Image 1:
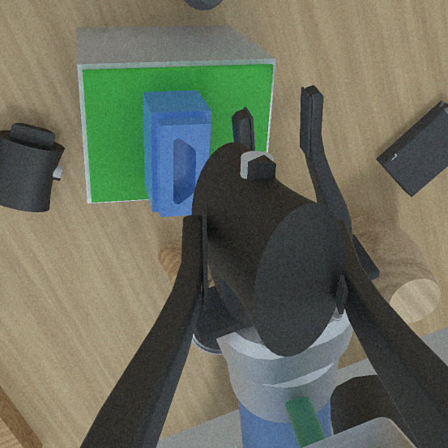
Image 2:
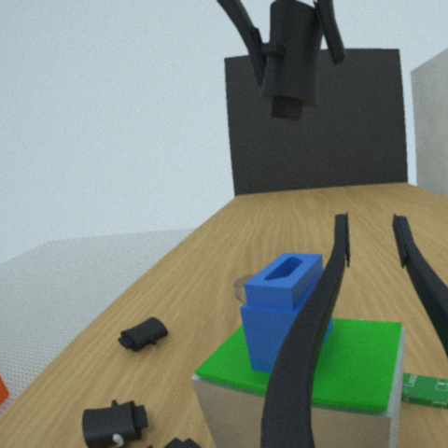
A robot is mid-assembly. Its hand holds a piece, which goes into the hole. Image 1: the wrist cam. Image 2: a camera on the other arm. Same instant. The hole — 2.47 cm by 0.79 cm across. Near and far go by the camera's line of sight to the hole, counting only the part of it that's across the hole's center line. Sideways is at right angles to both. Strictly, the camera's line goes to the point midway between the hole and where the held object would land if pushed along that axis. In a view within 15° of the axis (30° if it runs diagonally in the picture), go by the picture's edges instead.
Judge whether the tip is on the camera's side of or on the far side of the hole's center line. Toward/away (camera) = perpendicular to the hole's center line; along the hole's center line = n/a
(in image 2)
Far side
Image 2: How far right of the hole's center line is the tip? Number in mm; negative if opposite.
6
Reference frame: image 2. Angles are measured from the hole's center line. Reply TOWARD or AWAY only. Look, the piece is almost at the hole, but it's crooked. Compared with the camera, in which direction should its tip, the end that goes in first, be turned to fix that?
TOWARD
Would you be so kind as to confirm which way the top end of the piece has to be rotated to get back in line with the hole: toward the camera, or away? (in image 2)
Away
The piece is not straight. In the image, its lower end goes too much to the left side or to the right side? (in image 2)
left
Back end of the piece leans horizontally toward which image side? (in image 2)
Right
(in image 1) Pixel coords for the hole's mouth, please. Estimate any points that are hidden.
[184, 172]
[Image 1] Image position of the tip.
[218, 198]
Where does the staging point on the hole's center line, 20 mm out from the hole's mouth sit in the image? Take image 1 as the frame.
[194, 196]
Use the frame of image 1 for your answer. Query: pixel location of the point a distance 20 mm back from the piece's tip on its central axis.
[250, 232]
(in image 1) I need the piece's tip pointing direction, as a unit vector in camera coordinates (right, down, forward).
[-0.30, -0.44, 0.85]
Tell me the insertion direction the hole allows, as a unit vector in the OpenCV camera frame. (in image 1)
[-0.15, -0.47, 0.87]
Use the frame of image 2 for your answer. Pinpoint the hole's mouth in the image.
[286, 267]
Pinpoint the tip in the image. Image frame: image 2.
[288, 119]
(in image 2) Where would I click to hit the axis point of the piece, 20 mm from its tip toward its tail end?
[293, 69]
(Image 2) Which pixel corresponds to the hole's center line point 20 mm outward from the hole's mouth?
[281, 214]
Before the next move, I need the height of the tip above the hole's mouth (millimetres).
54
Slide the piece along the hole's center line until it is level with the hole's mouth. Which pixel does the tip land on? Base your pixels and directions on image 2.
[299, 254]
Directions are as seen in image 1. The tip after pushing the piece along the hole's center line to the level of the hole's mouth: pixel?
[183, 130]
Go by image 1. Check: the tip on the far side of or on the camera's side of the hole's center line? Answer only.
Camera's side
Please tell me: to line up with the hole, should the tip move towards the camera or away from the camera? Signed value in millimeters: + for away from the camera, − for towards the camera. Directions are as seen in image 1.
14
